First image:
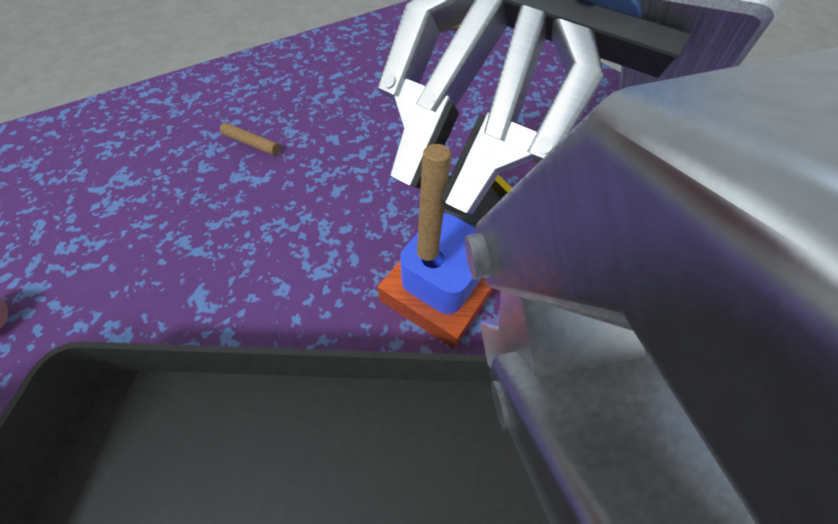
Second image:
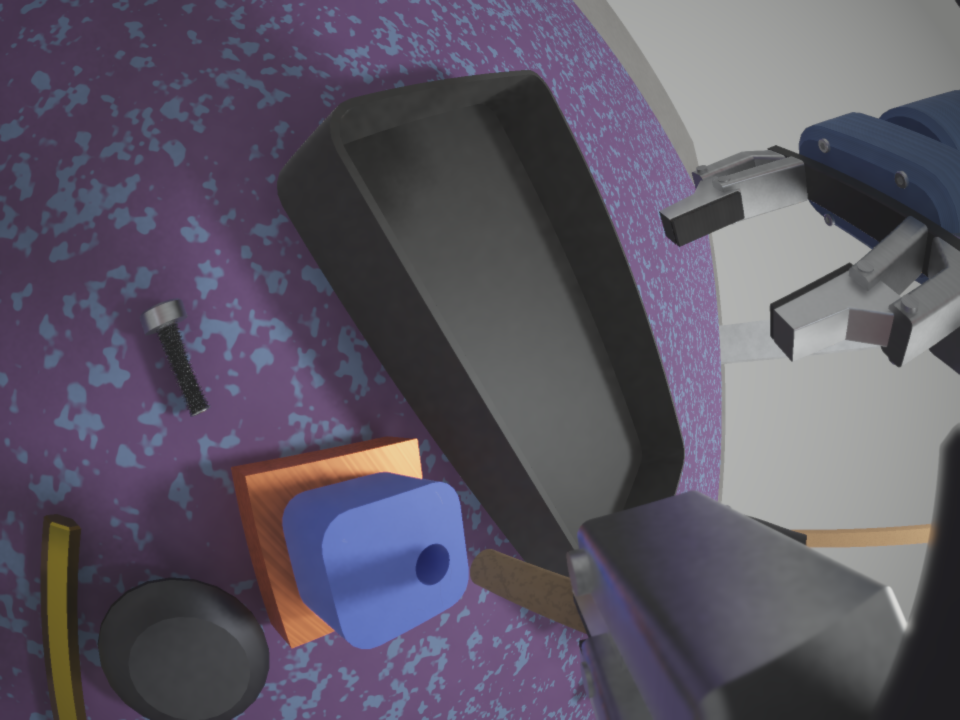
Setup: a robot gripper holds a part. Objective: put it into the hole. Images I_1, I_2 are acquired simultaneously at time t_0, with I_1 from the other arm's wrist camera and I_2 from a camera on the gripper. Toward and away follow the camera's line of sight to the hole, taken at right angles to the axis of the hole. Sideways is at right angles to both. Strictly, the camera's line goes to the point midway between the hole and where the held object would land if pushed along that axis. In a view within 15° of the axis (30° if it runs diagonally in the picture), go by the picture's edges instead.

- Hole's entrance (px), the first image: (432, 258)
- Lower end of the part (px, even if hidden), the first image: (427, 252)
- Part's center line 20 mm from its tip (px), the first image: (430, 217)
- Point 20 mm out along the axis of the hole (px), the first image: (435, 230)
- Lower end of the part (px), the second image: (483, 566)
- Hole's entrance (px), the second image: (433, 564)
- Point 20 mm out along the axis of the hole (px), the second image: (499, 588)
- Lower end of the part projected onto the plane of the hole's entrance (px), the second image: (449, 555)
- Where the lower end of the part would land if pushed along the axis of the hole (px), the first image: (426, 267)

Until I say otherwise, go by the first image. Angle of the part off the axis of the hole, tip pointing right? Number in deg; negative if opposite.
-1

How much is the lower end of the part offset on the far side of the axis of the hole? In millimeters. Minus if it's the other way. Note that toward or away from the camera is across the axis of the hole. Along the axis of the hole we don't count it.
-4.8

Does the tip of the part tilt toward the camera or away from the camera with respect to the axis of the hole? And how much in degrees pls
6° toward

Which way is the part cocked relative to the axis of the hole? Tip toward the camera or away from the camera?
Toward

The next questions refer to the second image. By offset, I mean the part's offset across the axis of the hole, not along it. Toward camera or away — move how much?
4.0 mm toward the camera.

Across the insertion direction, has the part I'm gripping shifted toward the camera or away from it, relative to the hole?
It has shifted away from the camera.

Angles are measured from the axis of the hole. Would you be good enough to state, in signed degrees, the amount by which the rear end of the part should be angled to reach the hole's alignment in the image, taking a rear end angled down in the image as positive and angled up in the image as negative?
-5°

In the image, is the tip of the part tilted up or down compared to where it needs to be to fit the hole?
up

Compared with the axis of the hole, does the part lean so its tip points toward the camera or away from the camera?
Away

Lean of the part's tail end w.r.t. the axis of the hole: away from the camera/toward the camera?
Toward
